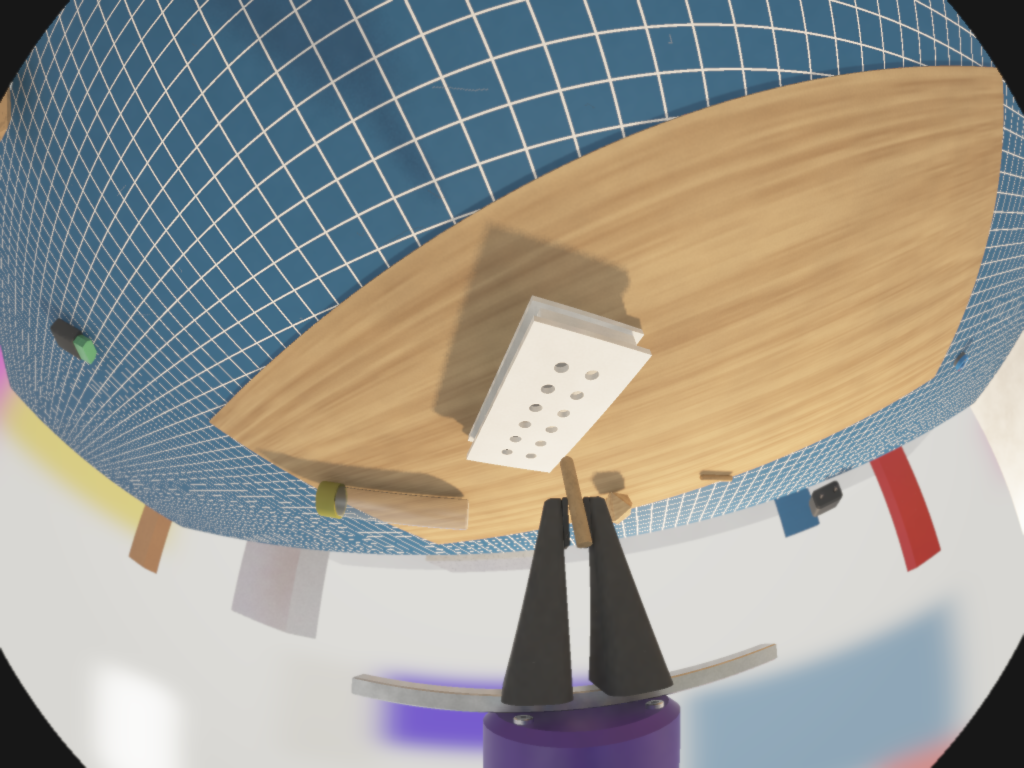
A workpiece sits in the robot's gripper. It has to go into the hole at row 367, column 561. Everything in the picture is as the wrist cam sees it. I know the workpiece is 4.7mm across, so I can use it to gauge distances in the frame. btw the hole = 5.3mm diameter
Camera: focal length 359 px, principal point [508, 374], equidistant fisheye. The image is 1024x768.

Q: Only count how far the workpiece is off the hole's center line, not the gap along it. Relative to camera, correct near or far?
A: Near
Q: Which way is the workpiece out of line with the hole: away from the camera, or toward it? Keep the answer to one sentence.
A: It is out of line away from the camera.
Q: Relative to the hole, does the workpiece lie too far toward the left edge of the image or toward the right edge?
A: It lies too far toward the left edge.
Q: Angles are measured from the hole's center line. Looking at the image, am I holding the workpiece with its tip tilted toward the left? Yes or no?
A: Yes
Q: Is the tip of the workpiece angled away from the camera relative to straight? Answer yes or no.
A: yes
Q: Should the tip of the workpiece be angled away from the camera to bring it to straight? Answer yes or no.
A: no
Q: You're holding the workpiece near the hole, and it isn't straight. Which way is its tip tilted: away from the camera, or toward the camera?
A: away
